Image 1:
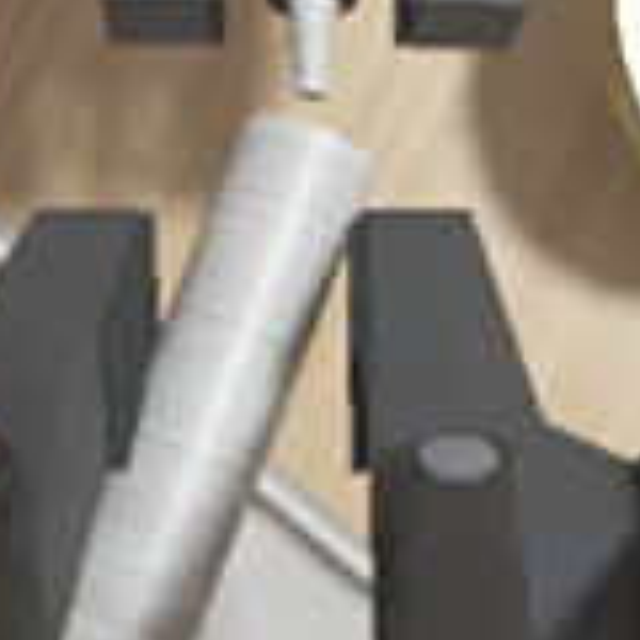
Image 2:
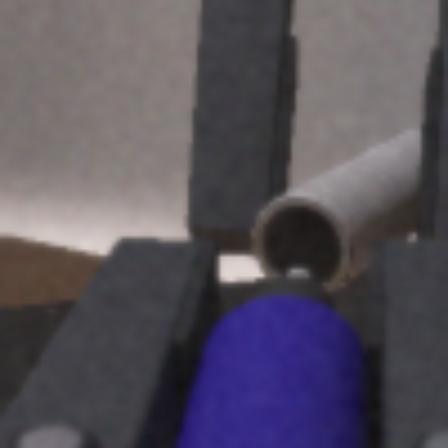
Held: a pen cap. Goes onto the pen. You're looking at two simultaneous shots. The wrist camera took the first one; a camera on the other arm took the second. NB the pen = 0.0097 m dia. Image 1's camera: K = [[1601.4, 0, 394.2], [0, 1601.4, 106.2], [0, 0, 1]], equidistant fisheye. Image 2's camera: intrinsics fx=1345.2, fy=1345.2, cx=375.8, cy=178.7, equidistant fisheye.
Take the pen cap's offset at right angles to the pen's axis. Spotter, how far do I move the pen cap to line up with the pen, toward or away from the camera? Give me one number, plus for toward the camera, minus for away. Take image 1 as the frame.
-1.8 mm
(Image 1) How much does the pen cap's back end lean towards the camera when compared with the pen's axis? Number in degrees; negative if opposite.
-4
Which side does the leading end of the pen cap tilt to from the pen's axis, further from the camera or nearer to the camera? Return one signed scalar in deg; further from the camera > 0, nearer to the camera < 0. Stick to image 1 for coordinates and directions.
-4
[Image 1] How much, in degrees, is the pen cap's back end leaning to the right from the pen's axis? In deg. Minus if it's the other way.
-21
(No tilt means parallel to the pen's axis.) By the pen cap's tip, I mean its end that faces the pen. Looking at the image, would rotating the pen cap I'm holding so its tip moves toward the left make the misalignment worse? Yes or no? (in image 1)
No
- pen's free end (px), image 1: (312, 95)
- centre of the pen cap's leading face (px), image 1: (313, 142)
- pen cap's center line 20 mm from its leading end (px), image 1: (231, 349)
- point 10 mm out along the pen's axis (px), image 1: (313, 200)
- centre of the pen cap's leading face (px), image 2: (301, 248)
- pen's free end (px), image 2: (298, 279)
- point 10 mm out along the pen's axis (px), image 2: (302, 248)
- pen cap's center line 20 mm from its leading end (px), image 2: (364, 208)
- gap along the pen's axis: 5.1 mm
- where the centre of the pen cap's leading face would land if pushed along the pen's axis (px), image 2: (298, 264)
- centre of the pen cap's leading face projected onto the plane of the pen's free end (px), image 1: (312, 88)
